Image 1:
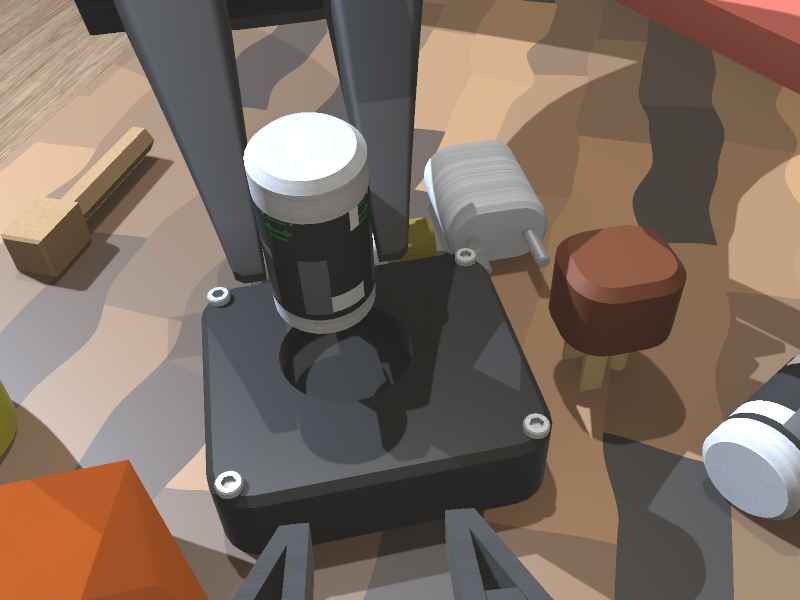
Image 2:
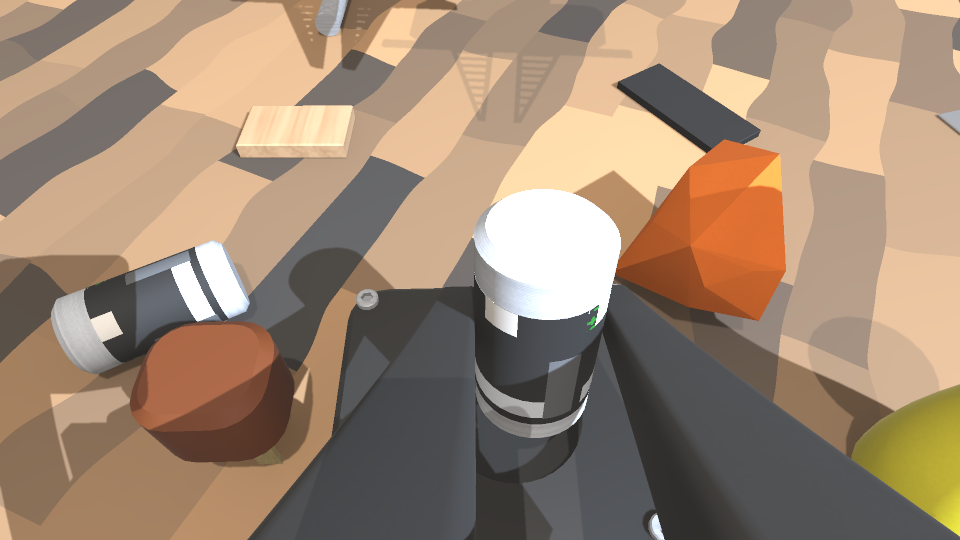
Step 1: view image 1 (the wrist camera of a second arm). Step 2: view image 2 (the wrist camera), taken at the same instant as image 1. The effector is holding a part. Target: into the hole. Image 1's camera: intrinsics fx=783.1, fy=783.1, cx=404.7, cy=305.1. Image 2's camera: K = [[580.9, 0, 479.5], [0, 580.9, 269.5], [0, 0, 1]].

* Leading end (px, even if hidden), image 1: (325, 298)
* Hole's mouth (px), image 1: (345, 350)
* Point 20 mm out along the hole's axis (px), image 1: (339, 294)
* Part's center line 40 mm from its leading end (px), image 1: (309, 178)
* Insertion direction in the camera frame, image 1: [0.03, 0.73, 0.69]
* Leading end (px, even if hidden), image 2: (530, 393)
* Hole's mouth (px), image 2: (512, 413)
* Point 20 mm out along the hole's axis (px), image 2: (516, 375)
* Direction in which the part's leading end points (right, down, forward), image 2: [0.00, 0.72, 0.69]
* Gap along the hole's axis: 16.8 mm
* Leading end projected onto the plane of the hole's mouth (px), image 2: (526, 423)
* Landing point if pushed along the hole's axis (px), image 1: (332, 344)
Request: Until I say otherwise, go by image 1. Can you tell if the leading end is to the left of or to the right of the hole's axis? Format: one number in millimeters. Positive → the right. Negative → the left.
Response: -3.4
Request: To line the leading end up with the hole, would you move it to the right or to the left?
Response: Right
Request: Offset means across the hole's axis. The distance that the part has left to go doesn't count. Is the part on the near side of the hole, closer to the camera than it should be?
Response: No
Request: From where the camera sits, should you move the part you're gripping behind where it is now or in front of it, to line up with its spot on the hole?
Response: In front
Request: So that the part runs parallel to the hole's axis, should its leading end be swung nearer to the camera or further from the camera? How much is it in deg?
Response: Nearer, 8°
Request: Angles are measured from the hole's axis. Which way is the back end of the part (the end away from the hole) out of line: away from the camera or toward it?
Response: Toward it
